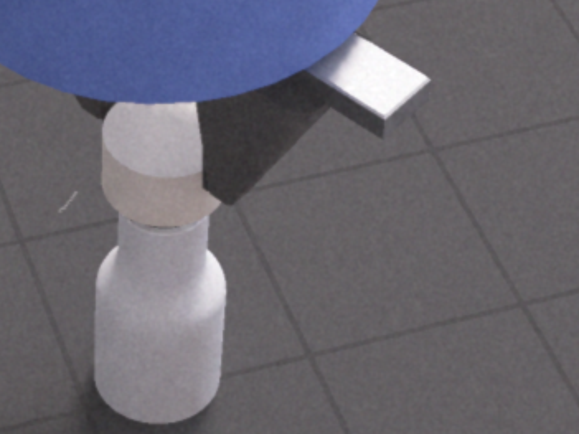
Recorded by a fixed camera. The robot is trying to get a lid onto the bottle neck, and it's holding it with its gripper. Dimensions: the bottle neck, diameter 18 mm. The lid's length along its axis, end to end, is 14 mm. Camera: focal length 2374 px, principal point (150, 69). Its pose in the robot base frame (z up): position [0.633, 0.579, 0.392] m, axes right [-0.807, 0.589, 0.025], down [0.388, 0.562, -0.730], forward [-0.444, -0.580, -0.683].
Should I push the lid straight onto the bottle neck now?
Yes. It's lined up and straight, so push it straight on.

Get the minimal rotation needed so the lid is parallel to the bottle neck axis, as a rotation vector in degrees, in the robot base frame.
[0, 0, 0]

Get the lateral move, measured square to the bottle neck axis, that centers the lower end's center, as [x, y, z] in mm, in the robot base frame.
[-0.2, 0.0, 0.0]

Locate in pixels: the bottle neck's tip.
(164, 201)

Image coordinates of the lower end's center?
(164, 182)

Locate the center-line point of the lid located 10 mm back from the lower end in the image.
(165, 145)

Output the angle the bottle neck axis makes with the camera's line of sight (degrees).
44°

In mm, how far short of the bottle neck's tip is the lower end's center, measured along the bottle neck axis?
6 mm

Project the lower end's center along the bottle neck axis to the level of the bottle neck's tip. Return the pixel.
(163, 201)

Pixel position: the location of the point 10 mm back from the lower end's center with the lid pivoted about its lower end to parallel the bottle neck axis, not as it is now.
(165, 145)

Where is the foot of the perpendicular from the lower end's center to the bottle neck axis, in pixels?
(165, 181)
